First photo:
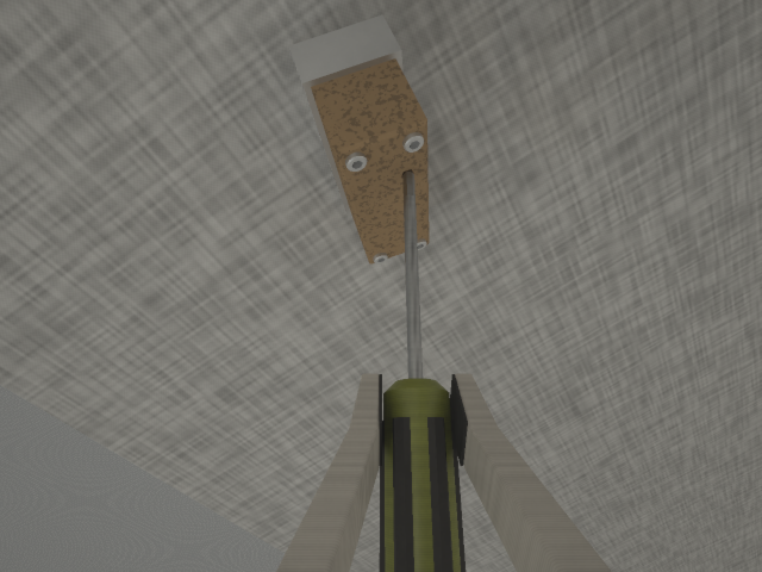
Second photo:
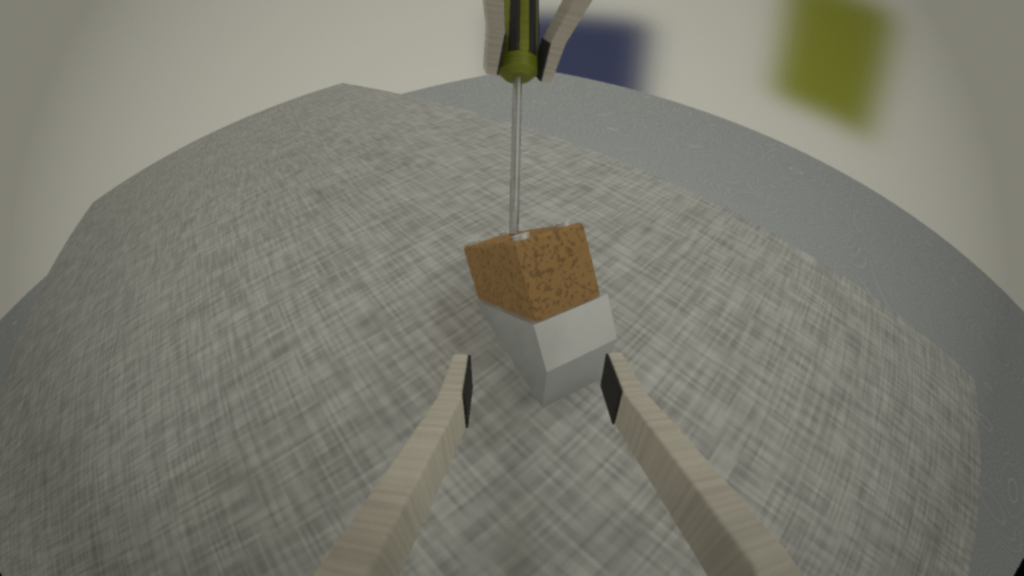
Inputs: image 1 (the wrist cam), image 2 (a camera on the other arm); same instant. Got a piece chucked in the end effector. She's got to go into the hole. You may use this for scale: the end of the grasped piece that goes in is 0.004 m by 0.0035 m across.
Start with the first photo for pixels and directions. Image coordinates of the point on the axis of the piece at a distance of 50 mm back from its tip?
[413, 311]

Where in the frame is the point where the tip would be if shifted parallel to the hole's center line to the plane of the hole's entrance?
[407, 171]

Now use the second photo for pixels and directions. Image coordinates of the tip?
[513, 234]

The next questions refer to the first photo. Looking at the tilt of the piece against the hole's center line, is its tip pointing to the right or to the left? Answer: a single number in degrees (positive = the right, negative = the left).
18

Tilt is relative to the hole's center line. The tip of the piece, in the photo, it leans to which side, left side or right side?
right

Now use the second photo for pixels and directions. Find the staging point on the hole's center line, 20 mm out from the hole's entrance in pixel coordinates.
[499, 192]

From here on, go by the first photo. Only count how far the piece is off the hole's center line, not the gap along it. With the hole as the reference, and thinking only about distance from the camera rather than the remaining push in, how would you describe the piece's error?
Closer to the camera than the target

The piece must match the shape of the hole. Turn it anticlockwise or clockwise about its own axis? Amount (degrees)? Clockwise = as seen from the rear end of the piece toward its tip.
Can't tell exactly from this view: probably between 3° clockwise and 37° anticlockwise. A closer look or another angle would help.

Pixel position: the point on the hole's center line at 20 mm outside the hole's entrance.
[428, 220]

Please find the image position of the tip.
[408, 174]

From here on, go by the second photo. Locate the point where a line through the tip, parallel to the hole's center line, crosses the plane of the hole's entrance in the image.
[514, 238]

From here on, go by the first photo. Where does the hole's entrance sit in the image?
[407, 174]

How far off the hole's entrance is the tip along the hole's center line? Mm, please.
2 mm

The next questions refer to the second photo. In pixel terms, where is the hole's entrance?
[512, 238]

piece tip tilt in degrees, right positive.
-17

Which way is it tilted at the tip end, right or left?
left

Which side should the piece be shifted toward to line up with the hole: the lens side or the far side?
the far side
